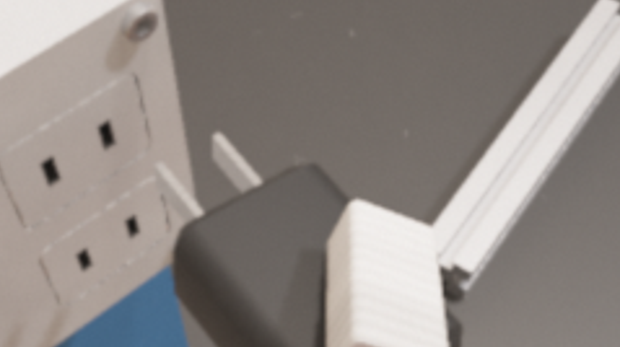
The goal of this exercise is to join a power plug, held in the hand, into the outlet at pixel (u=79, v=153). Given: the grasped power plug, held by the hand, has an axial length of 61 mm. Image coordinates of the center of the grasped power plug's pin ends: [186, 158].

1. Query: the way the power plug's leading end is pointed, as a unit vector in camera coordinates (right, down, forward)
[-0.61, -0.73, 0.32]

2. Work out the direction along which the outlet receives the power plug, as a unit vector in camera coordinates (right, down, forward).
[-0.66, -0.68, 0.32]

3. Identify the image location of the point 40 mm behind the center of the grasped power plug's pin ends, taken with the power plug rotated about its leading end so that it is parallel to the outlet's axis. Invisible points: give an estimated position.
[329, 302]

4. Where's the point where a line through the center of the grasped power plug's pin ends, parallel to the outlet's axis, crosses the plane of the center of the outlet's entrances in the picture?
[139, 110]

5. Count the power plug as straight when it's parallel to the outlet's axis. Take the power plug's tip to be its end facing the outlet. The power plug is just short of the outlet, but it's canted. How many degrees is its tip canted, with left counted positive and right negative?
-4.2°

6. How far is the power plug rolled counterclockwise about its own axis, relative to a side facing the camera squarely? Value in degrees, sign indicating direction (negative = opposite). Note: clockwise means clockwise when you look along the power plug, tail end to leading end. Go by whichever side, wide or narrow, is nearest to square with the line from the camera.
-24.0

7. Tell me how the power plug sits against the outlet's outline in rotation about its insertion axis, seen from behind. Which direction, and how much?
Clockwise, 6.4 degrees

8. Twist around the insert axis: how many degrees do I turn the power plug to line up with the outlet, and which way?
6.4°, counterclockwise

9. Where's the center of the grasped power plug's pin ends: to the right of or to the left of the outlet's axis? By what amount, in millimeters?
Right, 13.8 mm
